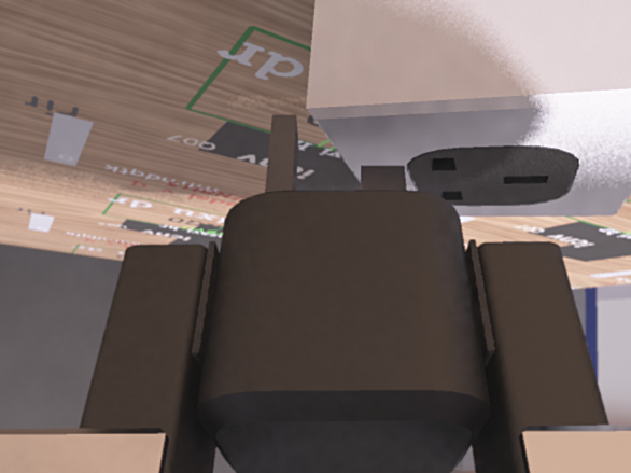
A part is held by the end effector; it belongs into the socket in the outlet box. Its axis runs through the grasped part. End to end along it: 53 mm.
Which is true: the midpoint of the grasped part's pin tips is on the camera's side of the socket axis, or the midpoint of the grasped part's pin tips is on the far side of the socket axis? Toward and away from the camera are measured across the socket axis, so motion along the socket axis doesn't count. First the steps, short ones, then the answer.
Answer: Leading end at (341, 171), socket at (490, 180)
Gap along the axis ≈ 7.2 mm
Pushed straight in, it lands at (344, 135)
Its miss has a component of 42.2 px towards the camera
Scale that way ≈ 1.74 px/mm
Offset = 42.2 / 1.74 = 24.3 mm
So: camera's side
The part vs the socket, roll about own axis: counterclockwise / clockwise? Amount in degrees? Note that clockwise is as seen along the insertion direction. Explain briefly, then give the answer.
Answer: Across its leading end, its midline runs from (280, 171) to (403, 170)
Matched to the socket, that would run from (283, 182) to (402, 160)
So it's rolled about 14° clockwise
So: clockwise, 14 deg
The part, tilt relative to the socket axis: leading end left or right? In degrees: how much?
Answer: left, 7 deg
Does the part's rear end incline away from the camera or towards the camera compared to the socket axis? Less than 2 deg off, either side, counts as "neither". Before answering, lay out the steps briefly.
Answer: If it were straight, the part would be seen about 71° from end-on
It's seen about 47° from end-on
Its rear end leans 71 - 47 = 24° towards the camera, so its leading end points away from the camera
So: towards
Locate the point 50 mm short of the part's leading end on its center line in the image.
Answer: (343, 440)
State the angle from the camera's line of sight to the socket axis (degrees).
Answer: 71 deg
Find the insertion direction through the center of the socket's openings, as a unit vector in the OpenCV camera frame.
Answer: [0.07, -0.98, 0.18]
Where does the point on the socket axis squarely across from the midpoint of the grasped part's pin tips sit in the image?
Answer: (489, 211)
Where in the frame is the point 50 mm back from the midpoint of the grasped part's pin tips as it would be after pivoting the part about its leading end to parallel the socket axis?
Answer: (321, 449)
